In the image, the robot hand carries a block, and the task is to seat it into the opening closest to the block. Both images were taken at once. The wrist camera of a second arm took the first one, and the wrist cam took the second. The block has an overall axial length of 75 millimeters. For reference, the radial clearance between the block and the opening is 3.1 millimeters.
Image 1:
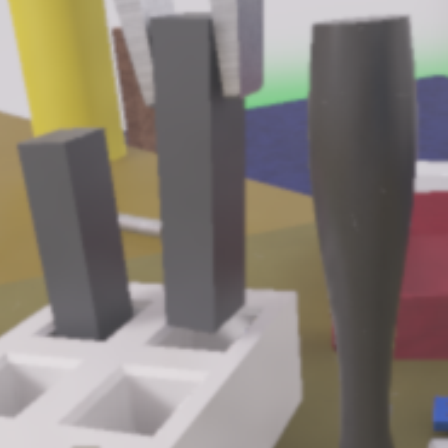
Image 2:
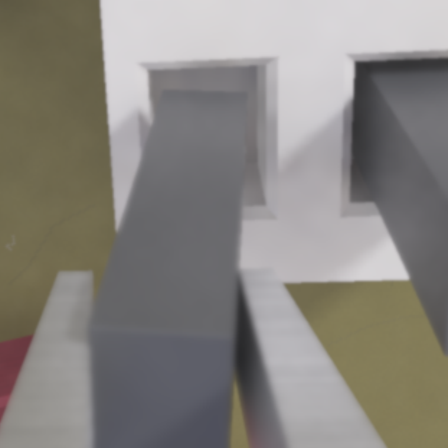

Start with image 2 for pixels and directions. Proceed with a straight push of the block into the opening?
No. Swing the block's back end 5 degrees to the right, pivoting on its tip. Roll it 3 degrees anticlockwise, as seen from its back end. Then guide it straight in.

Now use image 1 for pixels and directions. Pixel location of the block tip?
[206, 315]

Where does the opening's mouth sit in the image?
[205, 325]

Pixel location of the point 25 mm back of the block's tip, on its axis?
[204, 226]

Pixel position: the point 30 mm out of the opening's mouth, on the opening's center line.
[193, 219]

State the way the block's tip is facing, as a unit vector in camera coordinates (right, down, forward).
[0.01, 0.89, 0.46]

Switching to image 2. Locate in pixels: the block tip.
[203, 146]

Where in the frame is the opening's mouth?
[208, 143]

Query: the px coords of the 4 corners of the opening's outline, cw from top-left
[146, 72], [267, 67], [267, 210], [154, 213]

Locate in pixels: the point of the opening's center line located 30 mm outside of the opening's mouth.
[215, 217]

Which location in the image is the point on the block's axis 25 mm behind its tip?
[193, 208]

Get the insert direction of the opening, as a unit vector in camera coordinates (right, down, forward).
[0.05, -0.38, 0.92]

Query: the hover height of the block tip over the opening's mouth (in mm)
4

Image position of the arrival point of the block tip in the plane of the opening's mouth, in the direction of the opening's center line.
[203, 139]

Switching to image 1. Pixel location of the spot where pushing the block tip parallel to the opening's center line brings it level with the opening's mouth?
[208, 327]

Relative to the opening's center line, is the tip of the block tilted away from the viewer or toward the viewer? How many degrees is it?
2 degrees away

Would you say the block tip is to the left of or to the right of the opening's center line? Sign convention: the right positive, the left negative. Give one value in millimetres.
1
